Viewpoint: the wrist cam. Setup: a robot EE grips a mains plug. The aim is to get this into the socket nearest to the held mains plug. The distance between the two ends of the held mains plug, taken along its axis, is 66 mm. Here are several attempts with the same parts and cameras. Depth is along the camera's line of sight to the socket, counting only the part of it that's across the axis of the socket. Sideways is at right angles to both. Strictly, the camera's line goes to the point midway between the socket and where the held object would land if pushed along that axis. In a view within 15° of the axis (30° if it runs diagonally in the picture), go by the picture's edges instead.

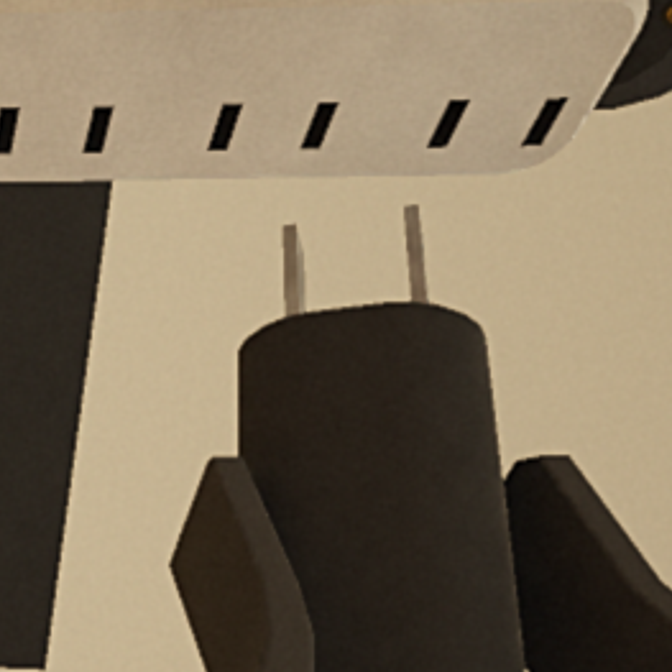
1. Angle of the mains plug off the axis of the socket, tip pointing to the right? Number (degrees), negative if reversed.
+18
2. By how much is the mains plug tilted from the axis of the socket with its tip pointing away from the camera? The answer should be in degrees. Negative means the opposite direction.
-5
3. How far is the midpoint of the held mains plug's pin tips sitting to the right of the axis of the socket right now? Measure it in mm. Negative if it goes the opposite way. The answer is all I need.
+2.1
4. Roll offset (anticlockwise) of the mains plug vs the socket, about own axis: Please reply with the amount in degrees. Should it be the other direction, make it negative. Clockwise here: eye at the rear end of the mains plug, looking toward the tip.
+28
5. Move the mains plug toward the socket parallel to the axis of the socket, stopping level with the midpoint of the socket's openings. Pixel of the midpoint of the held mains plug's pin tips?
(283, 112)

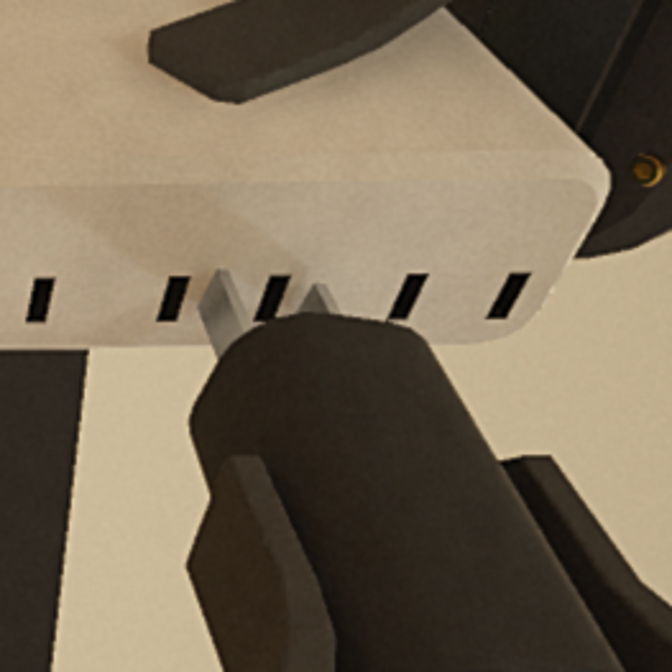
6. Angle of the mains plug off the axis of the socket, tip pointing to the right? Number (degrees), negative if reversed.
+2
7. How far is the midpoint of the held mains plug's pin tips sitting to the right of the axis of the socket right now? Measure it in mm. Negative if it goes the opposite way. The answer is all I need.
+4.2
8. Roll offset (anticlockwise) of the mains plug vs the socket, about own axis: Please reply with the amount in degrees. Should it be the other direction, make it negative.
-9
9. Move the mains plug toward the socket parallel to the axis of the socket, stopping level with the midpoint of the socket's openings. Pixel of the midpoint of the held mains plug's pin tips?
(258, 291)

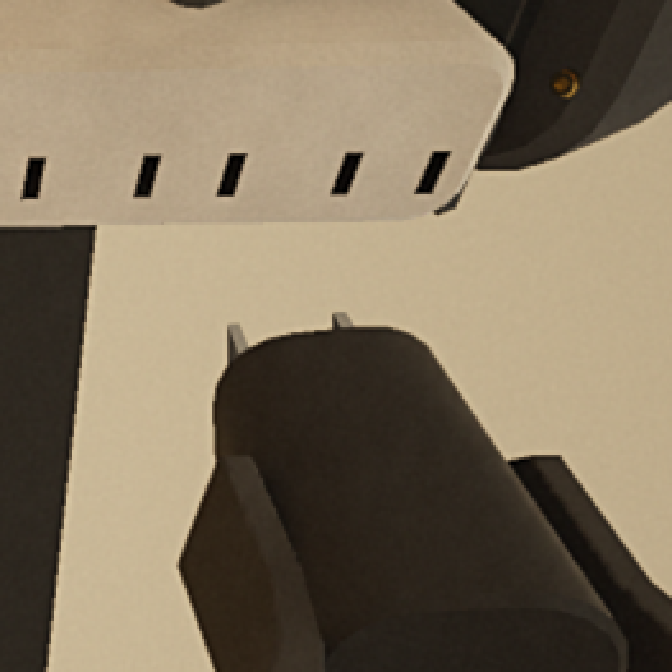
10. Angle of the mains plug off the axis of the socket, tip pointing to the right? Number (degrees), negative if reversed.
+2
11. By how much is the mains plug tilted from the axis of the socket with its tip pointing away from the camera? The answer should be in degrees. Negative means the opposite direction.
+13
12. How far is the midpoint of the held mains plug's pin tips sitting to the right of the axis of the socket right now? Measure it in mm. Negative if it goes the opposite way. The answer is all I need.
+0.8
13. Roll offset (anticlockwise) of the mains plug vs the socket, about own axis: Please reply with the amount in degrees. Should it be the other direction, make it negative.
+13
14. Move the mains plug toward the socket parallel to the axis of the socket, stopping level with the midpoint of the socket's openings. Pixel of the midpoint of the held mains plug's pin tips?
(205, 194)

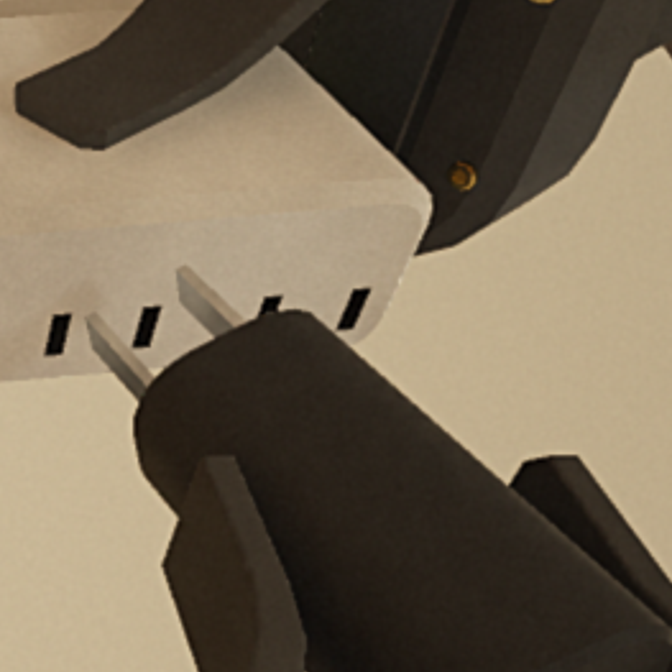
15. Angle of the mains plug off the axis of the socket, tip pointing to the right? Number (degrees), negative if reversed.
-9
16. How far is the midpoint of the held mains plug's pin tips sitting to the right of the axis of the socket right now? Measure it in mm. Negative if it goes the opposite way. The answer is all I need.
+5.4
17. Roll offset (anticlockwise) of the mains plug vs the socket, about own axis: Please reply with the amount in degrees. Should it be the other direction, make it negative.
+21
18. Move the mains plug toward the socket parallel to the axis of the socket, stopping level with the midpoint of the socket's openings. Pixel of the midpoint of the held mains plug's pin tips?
(115, 271)

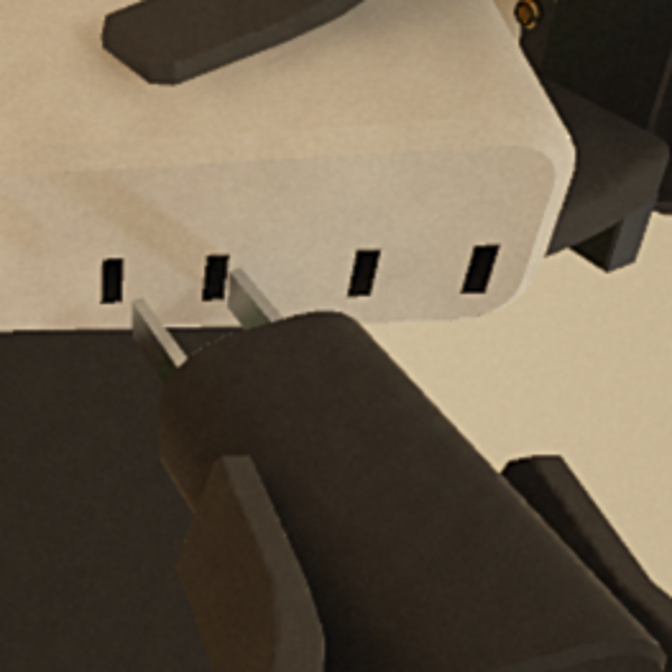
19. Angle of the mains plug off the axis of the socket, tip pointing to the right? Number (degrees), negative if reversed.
-20
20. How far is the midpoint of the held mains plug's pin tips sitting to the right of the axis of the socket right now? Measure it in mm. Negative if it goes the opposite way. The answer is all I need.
+2.3
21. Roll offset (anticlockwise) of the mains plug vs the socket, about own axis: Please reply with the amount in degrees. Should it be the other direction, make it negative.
+4
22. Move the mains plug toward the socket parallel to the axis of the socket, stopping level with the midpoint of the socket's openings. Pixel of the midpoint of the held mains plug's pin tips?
(182, 285)

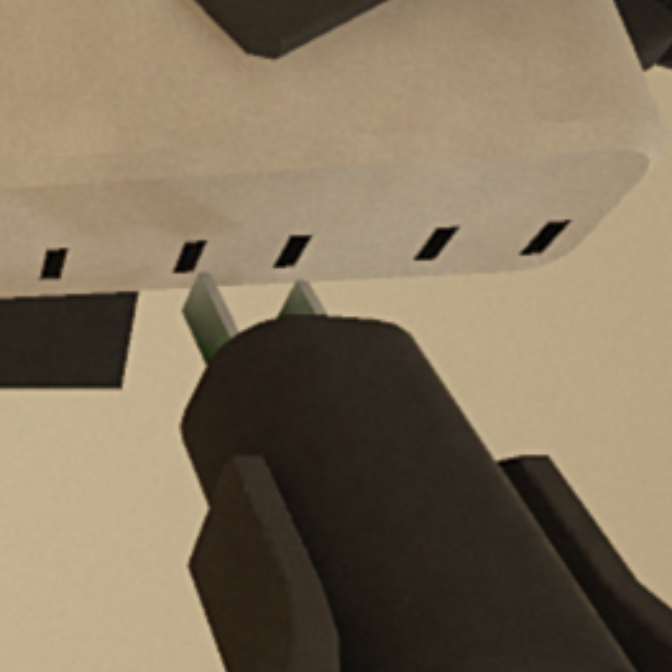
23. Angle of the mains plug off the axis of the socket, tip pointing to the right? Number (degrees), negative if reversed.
-10
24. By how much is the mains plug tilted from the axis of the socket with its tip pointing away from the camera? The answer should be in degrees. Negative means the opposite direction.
+19
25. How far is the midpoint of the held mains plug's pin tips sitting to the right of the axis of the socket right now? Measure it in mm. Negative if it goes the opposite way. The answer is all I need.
-0.7
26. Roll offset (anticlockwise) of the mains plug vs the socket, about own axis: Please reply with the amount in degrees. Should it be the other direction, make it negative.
-12
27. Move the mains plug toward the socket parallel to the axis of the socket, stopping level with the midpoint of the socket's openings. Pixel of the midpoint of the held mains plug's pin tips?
(236, 263)

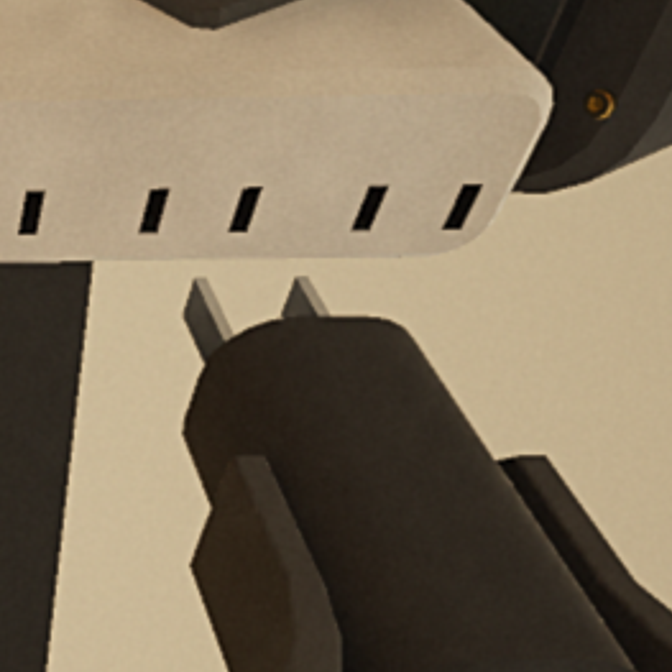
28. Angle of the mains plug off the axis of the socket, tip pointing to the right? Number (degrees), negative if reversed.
0
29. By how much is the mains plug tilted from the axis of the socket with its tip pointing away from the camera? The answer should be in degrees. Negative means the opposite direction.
0
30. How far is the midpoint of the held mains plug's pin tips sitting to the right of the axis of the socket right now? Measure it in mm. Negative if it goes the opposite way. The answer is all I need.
0.0
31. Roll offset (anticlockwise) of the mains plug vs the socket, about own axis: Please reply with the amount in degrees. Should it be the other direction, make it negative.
0
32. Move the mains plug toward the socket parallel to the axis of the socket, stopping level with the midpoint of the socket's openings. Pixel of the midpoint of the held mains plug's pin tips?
(199, 210)
